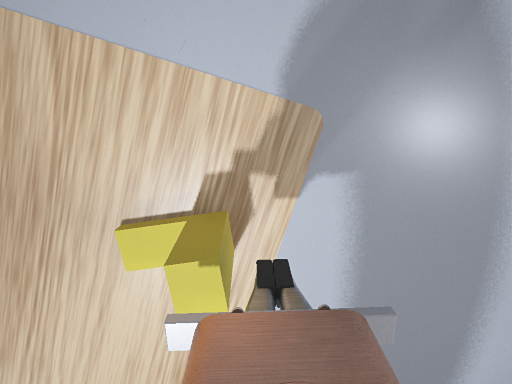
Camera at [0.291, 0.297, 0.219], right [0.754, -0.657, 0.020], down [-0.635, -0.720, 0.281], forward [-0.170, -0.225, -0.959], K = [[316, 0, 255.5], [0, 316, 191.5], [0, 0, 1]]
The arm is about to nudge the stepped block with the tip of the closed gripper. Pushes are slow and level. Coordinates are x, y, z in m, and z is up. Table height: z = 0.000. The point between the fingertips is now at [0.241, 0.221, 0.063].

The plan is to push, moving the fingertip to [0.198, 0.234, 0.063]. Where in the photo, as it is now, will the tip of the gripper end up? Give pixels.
[201, 298]

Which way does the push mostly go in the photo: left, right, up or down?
left

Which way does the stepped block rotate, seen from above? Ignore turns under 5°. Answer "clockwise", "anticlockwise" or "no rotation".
clockwise
